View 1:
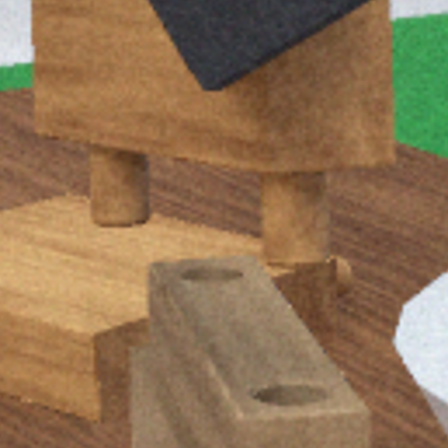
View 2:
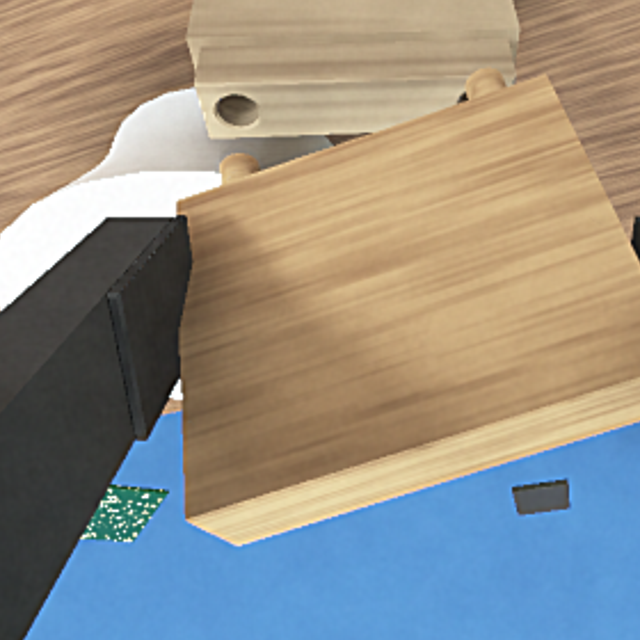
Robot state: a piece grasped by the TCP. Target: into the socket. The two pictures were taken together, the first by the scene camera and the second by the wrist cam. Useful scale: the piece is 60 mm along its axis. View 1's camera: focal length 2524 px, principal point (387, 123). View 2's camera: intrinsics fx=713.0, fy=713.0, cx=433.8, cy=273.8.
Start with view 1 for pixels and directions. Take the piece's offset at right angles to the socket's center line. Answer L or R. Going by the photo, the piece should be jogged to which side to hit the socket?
R
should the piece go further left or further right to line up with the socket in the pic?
further right
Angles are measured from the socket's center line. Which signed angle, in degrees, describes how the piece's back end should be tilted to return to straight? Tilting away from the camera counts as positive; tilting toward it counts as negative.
-8°
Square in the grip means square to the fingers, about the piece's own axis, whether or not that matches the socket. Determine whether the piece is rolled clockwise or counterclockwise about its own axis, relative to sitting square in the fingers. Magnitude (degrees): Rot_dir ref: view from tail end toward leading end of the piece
15 degrees counterclockwise
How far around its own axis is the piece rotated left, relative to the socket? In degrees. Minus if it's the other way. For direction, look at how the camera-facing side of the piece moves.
-15
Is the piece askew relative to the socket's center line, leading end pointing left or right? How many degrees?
1 degree right
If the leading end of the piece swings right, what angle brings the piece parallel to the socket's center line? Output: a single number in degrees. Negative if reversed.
-1
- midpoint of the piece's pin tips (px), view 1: (202, 243)
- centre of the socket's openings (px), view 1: (248, 327)
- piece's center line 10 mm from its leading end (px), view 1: (199, 145)
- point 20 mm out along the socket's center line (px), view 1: (245, 138)
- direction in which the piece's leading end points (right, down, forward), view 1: [0.03, 1.00, 0.08]
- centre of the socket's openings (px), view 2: (359, 108)
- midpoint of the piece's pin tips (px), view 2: (360, 123)
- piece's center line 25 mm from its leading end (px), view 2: (388, 239)
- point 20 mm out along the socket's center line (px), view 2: (362, 190)
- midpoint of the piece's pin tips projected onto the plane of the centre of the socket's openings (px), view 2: (358, 87)
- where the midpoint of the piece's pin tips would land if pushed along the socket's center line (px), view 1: (204, 330)
